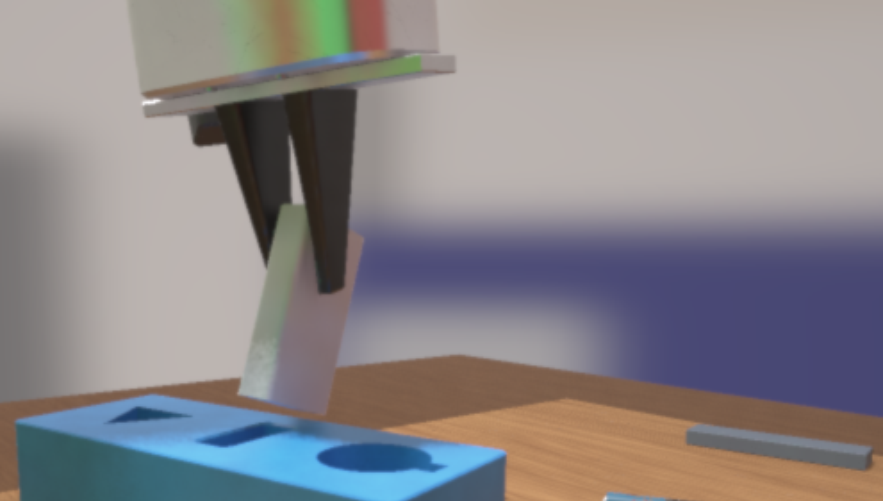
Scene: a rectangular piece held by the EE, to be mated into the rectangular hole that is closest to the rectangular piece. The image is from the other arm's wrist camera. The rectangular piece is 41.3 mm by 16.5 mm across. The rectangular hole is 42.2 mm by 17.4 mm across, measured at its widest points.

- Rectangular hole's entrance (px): x=247, y=433
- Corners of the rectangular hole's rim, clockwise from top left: x=191, y=440, x=266, y=421, x=298, y=427, x=225, y=447
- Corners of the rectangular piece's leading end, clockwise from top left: x=234, y=393, x=266, y=399, x=328, y=416, x=297, y=410
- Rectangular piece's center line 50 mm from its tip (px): x=309, y=286
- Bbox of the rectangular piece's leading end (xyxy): [234, 393, 328, 416]
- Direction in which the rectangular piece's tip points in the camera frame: [-0.21, 0.97, -0.09]
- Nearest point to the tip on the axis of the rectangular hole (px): x=246, y=412
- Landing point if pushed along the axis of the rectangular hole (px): x=283, y=426

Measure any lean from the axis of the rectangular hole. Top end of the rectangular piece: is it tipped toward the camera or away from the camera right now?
away

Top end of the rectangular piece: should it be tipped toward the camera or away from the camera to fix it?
toward

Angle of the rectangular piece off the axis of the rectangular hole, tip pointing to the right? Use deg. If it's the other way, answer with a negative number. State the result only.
-14

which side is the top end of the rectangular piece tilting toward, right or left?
right

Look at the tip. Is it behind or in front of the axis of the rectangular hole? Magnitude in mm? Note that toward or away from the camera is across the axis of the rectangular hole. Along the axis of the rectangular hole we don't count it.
Hard to tell from this view: somewhere between 5.0 mm behind and 19.0 mm behind. I'd look again from closer, or from another side.
